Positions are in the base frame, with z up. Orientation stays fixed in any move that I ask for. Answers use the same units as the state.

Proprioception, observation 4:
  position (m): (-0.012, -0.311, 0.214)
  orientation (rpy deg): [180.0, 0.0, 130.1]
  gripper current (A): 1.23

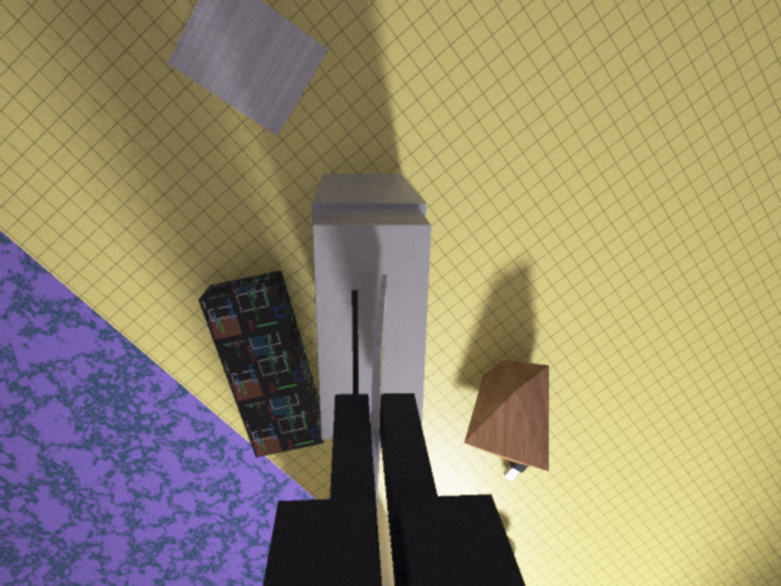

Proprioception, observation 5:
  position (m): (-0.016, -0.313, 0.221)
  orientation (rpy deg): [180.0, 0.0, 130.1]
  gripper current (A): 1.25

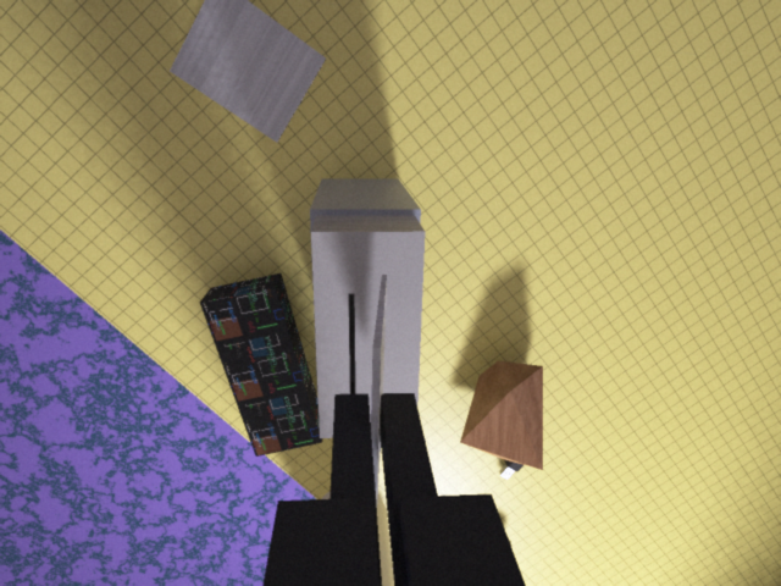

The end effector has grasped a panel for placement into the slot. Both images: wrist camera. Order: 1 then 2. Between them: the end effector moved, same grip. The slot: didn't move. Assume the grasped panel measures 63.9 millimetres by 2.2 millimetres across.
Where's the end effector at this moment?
(-0.016, -0.313, 0.221)
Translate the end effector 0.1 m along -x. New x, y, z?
(-0.116, -0.313, 0.221)
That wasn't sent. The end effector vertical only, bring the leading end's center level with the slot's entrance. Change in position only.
(0.000, 0.000, -0.014)
